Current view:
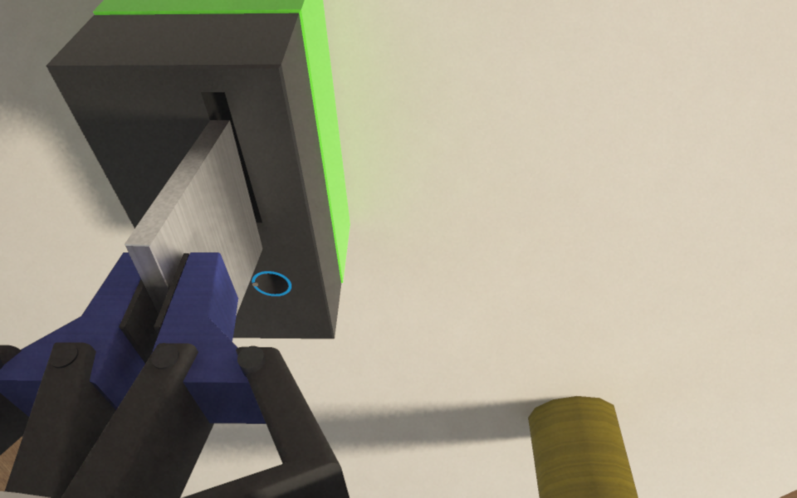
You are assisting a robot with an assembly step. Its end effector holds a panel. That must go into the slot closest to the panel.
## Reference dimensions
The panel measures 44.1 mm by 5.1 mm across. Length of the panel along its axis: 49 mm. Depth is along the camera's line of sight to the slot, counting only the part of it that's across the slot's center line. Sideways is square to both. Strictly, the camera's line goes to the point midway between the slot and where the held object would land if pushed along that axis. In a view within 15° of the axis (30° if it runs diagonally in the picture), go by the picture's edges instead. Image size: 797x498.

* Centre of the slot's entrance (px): [235, 164]
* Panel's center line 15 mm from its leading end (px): [222, 223]
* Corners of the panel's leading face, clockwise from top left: [210, 119], [229, 120], [262, 248], [246, 247]
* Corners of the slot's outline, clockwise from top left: [200, 92], [224, 91], [262, 222], [243, 222]
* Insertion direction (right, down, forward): [0.02, -0.73, 0.68]
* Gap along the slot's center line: 2.3 mm
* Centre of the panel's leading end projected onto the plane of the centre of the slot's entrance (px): [241, 184]
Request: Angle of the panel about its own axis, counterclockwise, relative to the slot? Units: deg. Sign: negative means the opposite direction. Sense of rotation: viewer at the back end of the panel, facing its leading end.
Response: 0.3
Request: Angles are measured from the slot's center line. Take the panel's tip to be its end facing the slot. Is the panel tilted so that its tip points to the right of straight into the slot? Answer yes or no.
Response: yes
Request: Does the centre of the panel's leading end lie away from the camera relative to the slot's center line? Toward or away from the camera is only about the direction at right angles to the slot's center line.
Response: Yes
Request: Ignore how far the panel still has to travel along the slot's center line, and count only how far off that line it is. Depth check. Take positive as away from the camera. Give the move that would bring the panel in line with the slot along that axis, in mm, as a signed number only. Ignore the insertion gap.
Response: -6.5
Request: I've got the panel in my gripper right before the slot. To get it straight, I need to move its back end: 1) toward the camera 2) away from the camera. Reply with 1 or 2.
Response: 2
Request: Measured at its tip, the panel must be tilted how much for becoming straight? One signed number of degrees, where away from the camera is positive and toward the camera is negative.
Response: -3.4°
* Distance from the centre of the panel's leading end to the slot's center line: 7.4 mm
